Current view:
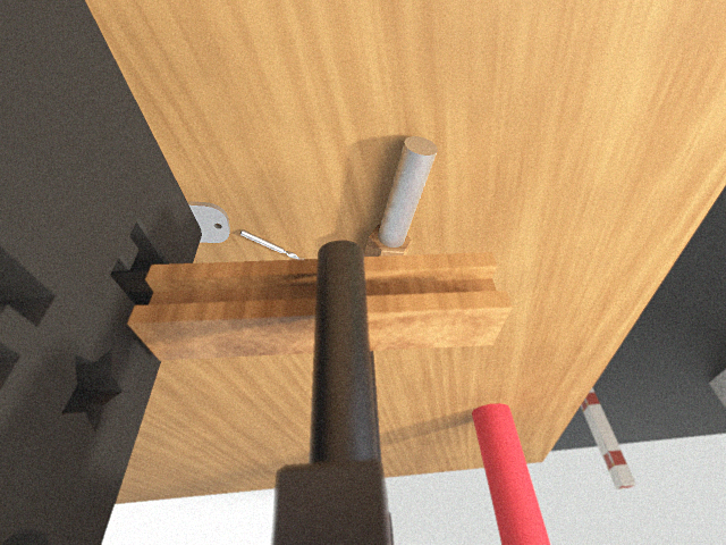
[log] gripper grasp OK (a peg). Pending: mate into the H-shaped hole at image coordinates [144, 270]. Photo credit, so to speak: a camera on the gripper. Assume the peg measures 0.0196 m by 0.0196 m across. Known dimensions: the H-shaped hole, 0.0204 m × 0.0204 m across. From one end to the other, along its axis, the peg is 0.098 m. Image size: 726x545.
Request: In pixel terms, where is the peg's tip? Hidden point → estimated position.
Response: (155, 313)
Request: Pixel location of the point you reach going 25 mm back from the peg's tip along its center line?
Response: (243, 309)
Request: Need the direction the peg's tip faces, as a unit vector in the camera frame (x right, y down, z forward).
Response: [-1.00, 0.04, -0.03]
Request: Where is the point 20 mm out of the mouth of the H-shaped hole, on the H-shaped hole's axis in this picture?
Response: (212, 266)
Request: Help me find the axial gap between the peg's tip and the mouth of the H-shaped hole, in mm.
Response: 3.9
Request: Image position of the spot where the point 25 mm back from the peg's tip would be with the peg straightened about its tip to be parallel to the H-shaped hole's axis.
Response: (242, 307)
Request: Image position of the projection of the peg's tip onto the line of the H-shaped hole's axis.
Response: (158, 269)
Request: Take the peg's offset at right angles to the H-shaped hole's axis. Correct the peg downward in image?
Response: No
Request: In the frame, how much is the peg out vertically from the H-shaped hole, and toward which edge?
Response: 12.6 mm, toward the bottom edge
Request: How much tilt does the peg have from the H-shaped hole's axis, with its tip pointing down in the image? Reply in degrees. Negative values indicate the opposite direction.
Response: -1
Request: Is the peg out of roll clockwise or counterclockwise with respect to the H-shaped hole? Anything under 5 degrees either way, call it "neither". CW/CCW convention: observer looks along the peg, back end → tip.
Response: neither
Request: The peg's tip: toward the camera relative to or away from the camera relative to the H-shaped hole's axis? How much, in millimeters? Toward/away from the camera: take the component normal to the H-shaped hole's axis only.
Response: 2.6 mm toward
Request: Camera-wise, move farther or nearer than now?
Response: Farther
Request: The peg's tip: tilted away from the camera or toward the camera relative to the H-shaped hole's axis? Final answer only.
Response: Toward
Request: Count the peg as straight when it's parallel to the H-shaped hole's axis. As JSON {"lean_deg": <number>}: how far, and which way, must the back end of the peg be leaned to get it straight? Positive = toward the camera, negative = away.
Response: {"lean_deg": 2}
